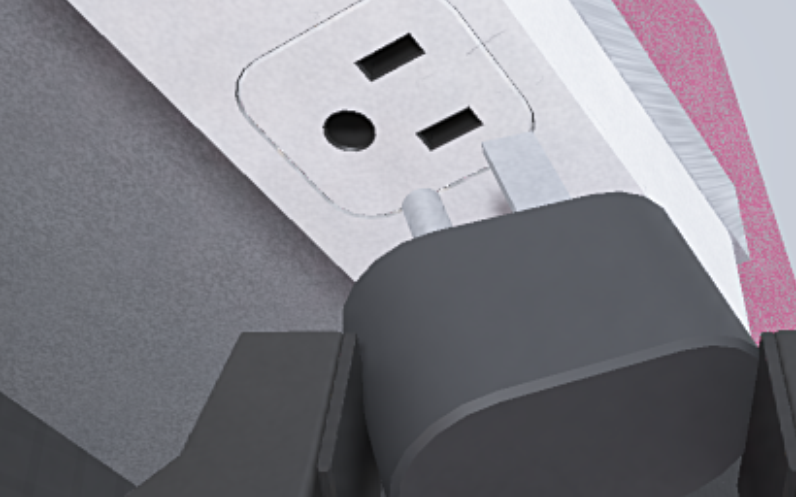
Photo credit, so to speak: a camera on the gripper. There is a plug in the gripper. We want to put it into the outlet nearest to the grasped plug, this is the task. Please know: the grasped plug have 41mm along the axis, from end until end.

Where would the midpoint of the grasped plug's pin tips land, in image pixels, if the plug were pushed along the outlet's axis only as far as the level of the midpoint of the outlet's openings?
(471, 140)

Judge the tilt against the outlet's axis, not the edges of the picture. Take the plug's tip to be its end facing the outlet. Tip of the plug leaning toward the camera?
No

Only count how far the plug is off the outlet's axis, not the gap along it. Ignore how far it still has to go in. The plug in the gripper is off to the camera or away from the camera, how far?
Away from the camera, 2.9 mm.

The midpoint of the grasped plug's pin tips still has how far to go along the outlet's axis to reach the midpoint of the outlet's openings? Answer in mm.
9.8 mm

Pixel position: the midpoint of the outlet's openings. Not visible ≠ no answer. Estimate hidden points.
(386, 111)

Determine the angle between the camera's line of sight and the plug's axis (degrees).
41°

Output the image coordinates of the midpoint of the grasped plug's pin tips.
(467, 190)

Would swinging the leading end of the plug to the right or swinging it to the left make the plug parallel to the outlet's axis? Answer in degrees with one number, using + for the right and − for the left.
18

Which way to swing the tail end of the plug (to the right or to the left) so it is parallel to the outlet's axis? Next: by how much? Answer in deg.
Left, 18°

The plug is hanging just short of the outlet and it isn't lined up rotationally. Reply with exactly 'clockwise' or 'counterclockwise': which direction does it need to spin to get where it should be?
counterclockwise

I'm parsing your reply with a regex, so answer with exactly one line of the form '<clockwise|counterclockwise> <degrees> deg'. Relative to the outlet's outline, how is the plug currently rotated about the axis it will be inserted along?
clockwise 31 deg

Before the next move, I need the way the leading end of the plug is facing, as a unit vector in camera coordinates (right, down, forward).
[-0.34, -0.56, 0.76]

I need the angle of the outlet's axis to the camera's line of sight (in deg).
37°

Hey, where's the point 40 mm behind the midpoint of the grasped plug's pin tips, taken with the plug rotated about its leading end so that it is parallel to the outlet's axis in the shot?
(446, 474)

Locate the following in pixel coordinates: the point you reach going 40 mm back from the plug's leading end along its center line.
(587, 446)
